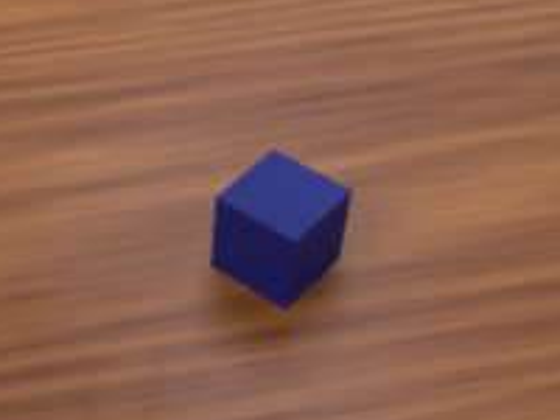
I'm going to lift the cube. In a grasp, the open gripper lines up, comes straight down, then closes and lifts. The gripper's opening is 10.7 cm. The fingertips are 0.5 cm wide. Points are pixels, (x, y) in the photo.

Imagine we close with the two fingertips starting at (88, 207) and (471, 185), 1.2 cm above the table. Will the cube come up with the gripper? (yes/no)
no
